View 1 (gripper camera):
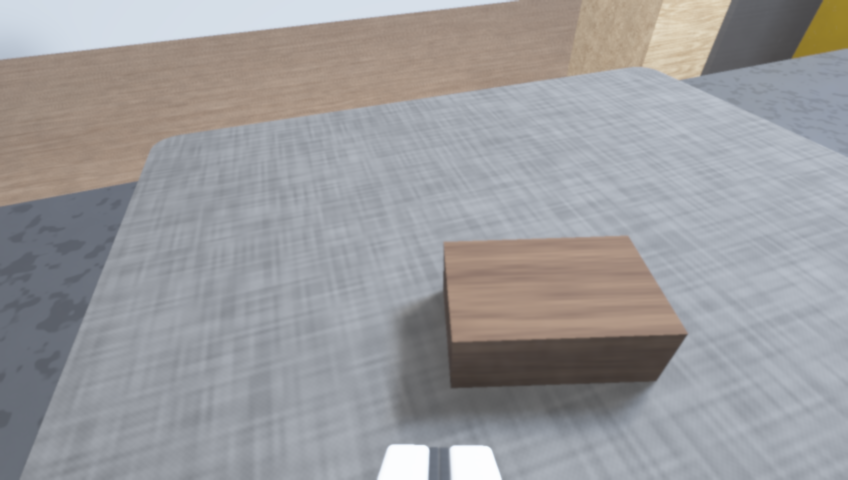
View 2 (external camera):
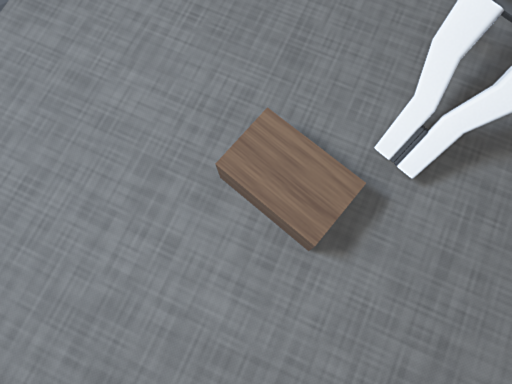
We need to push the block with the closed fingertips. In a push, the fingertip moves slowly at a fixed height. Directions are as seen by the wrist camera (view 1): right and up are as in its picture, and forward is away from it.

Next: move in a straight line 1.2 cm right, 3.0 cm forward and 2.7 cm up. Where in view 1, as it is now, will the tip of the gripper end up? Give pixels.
(475, 326)

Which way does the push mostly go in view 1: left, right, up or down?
up

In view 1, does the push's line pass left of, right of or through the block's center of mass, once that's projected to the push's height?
Left of it

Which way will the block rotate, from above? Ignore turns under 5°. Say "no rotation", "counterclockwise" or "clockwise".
clockwise
